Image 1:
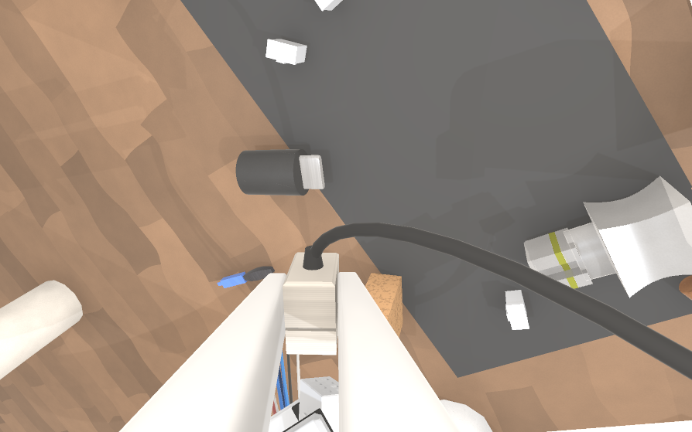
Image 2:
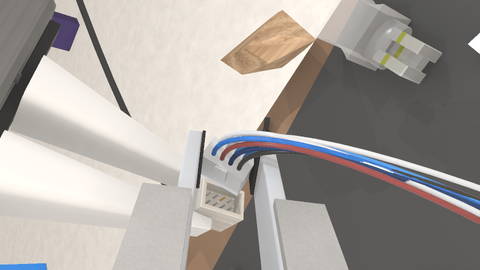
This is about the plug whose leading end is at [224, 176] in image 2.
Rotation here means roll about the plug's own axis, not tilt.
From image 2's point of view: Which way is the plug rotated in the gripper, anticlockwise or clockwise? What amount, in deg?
26° clockwise
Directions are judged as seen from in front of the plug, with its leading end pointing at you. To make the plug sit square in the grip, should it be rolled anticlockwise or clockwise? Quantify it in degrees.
26° clockwise
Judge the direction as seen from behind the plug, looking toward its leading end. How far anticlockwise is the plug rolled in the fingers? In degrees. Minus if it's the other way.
-26
